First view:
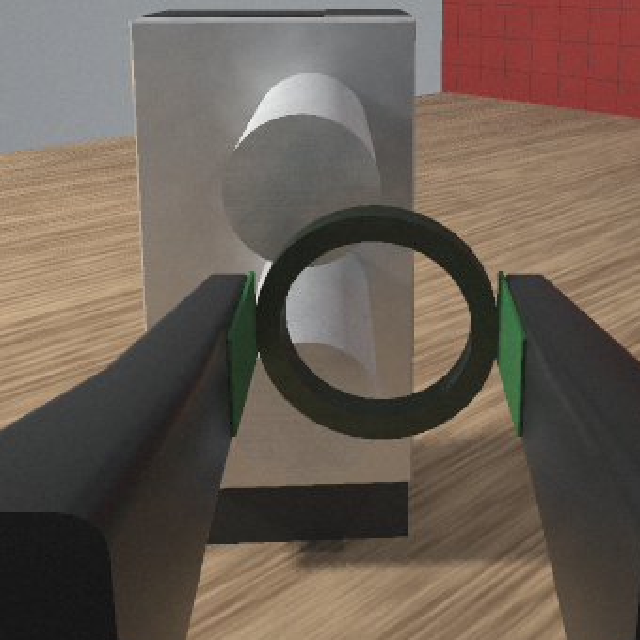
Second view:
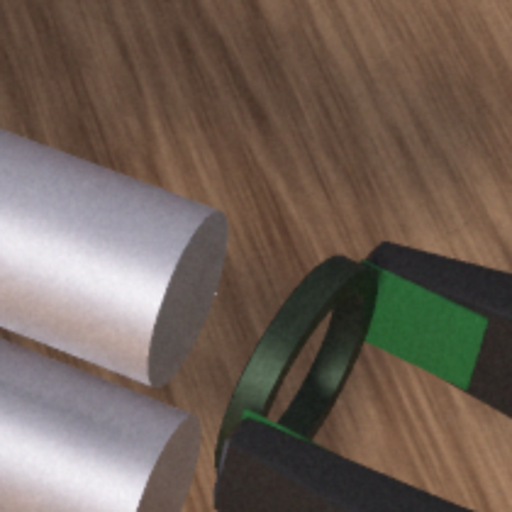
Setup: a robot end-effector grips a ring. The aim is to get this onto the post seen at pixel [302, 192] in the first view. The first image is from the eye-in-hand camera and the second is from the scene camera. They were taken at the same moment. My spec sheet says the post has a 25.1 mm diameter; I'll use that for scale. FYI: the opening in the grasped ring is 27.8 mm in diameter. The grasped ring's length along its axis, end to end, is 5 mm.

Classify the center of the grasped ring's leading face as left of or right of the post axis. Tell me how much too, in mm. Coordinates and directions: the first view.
11.2 mm right
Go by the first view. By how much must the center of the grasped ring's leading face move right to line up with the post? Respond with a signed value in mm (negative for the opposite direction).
-11.2
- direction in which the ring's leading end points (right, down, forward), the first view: [0.07, -0.23, 0.97]
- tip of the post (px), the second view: [188, 299]
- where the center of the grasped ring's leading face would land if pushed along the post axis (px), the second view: [211, 340]
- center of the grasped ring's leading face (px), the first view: [377, 316]
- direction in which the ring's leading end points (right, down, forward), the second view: [-0.82, -0.44, 0.37]
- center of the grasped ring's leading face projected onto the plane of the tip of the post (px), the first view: [374, 289]
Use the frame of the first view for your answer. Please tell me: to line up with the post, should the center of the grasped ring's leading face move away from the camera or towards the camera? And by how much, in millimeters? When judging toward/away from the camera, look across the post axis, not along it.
16.6 mm towards
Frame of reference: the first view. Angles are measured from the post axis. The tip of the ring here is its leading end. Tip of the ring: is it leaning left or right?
Right.
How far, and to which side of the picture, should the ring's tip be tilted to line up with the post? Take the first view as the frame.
7° to the left
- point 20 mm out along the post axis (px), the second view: [326, 352]
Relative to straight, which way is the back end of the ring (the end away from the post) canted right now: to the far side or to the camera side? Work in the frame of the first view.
Far side
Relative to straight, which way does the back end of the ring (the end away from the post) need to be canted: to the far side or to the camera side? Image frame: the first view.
Camera side
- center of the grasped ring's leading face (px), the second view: [282, 367]
